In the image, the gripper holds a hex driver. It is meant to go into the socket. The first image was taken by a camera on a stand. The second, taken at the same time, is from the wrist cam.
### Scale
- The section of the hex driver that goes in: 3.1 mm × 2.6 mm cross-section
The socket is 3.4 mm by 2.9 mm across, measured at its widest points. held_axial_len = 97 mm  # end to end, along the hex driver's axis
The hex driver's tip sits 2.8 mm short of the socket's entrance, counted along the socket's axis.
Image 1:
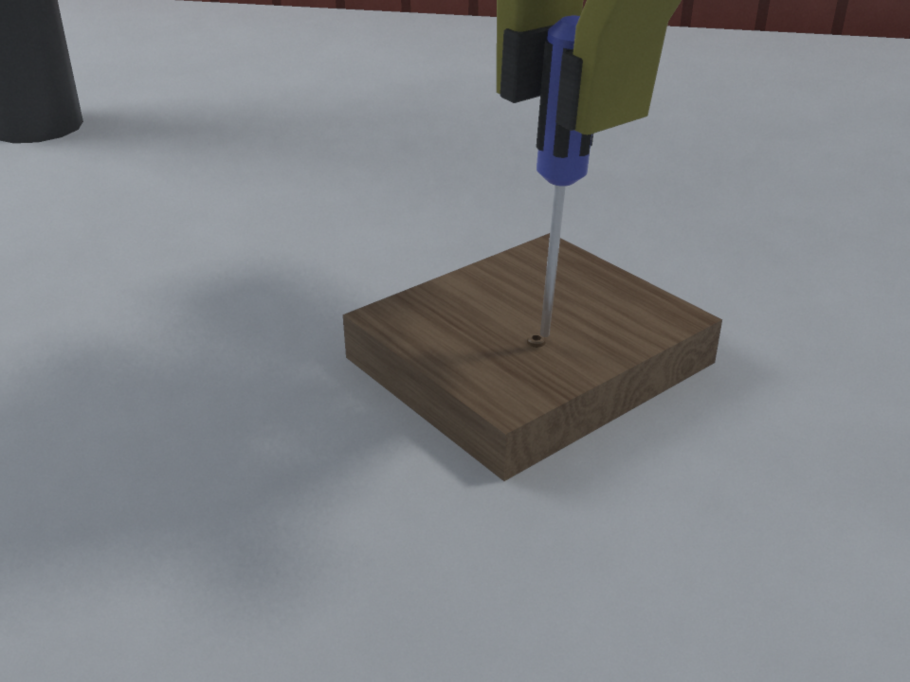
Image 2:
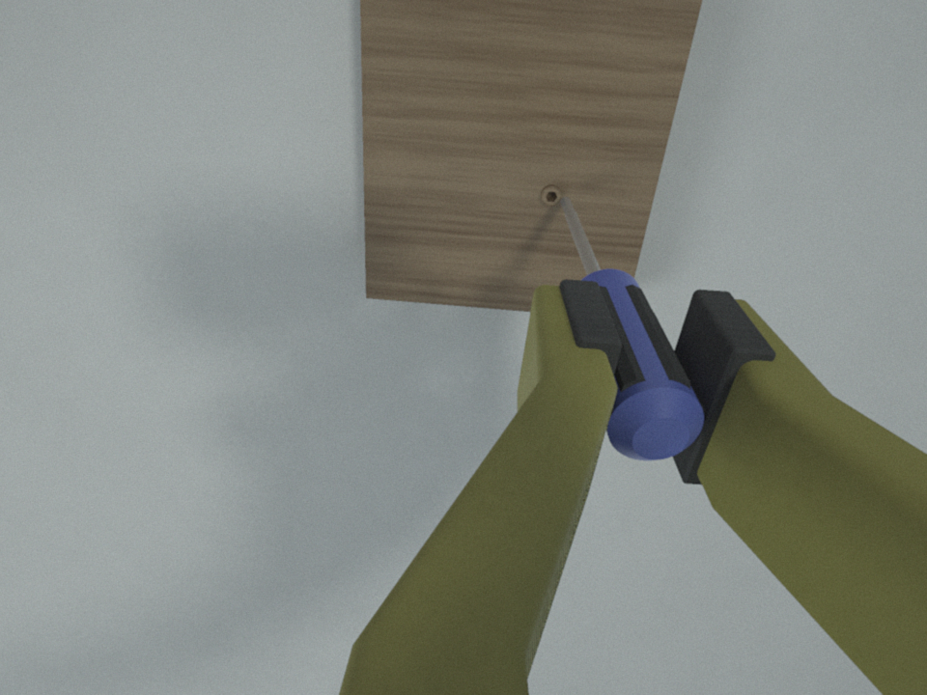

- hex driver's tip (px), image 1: [544, 335]
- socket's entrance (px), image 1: [536, 337]
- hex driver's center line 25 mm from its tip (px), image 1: [551, 265]
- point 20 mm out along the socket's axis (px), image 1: [539, 282]
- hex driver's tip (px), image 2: [565, 201]
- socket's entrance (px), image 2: [551, 196]
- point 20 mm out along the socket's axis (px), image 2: [557, 224]
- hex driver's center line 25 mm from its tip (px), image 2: [580, 238]
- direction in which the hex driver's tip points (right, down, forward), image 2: [-0.01, -0.55, 0.84]
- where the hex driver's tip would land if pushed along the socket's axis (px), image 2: [564, 197]
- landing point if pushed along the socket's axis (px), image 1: [544, 342]
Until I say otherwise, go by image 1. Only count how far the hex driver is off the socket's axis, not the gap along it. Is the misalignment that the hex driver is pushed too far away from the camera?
No
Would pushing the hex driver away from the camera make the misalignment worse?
No
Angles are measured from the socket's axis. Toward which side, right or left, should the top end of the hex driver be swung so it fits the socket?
left
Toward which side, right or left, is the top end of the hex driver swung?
right
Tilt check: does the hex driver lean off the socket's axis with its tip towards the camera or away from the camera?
away
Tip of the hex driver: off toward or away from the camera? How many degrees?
Away, 2°
